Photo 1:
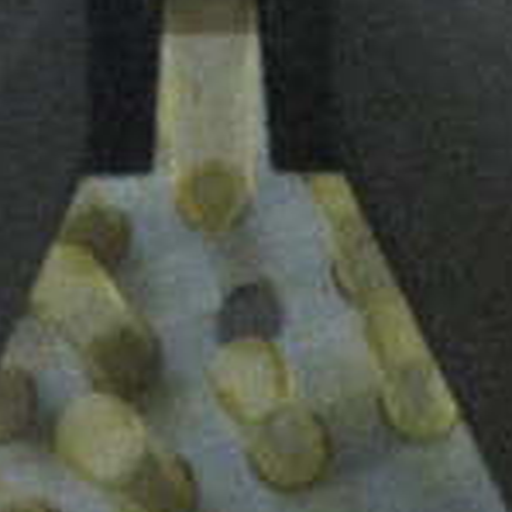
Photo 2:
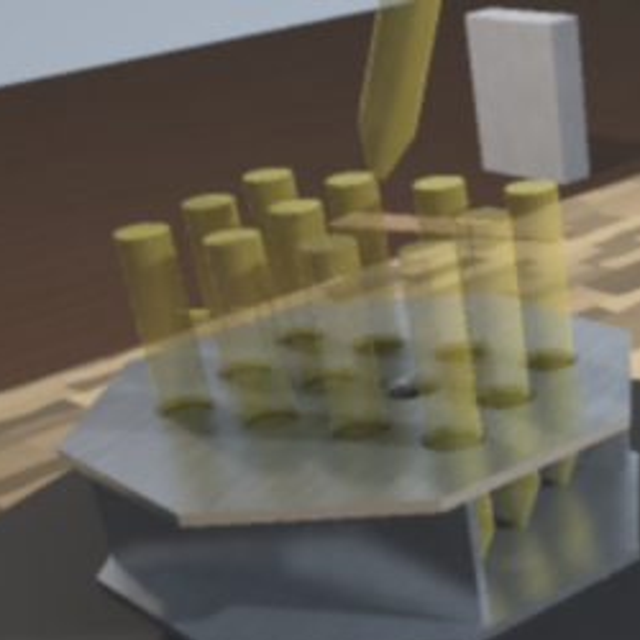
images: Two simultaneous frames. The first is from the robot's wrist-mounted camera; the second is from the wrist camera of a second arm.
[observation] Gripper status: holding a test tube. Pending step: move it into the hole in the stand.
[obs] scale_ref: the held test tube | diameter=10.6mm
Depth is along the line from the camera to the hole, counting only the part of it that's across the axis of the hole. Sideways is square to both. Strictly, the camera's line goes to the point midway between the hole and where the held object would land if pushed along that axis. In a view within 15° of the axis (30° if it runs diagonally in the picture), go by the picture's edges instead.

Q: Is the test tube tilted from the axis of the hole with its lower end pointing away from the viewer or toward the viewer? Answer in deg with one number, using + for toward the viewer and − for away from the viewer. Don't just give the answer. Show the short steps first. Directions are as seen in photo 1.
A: Lower end at (213, 232)
30 mm back along its center line: (210, 71)
If it were straight, that would be at (165, 138)
The difference has a component of 44.8 px away from the viewer
At about 7.32 px/mm, that's 44.8 / 7.32 = 6.1 mm
Its top leans asin(6.1 / 30) = 12° that way, so its lower end points toward the viewer
So: +12

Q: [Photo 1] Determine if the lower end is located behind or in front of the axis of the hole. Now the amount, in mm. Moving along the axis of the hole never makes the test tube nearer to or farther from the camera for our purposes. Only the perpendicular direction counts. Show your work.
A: Photo 1: lower end at (213, 232), hole at (248, 313)
Photo 2: lower end at (376, 178), hole at (413, 387)
Let g be the gap along the axis, d the offset away from photo 1's camera, and s the offset to the right in photo 1
s ≈ 0.9 mm
In photo 1 it looks 11.5 mm out along the axis: 0.35 g + 0.94 d - 0.01 s = 11.5
In photo 2 it looks 39.7 mm out along the axis: 0.94 g + 0.32 d - 0.14 s = 39.7
Solving: g = 43.7 mm, d = -4.0 mm
So: In front, 4.0 mm

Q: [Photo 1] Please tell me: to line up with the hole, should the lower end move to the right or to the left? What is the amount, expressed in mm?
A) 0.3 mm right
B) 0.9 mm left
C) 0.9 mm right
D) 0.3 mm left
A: B

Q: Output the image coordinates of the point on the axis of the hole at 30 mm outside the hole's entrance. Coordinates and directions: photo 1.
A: (213, 247)

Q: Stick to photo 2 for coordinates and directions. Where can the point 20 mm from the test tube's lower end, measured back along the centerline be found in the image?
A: (397, 69)

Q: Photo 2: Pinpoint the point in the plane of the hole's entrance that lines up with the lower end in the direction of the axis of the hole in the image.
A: (411, 394)

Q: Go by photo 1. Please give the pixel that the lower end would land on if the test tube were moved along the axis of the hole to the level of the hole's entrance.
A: (264, 333)
